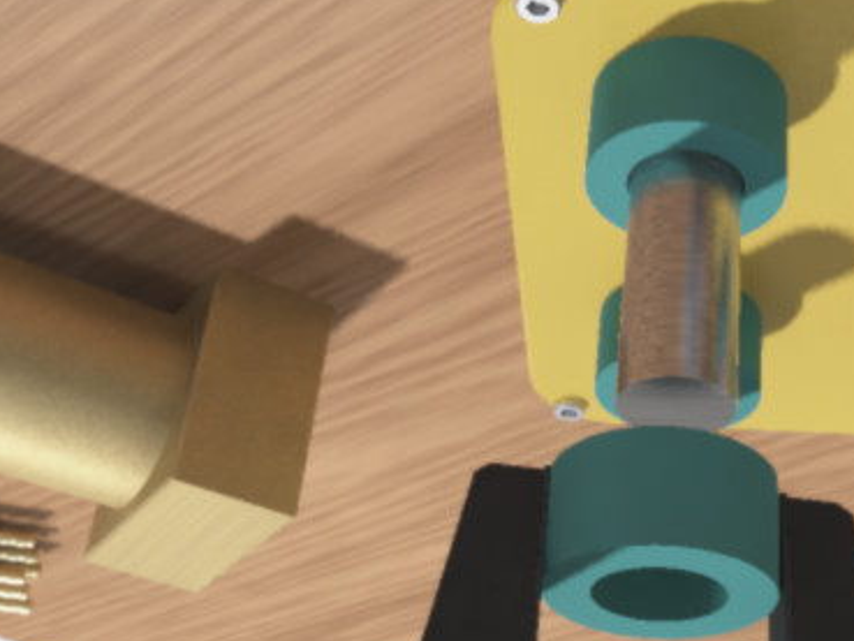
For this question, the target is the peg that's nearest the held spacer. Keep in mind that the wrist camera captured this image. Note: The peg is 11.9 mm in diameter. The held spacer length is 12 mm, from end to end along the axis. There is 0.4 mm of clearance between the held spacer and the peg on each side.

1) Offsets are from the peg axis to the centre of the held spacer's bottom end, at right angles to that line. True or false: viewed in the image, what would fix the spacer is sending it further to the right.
True
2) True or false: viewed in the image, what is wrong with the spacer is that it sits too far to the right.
False
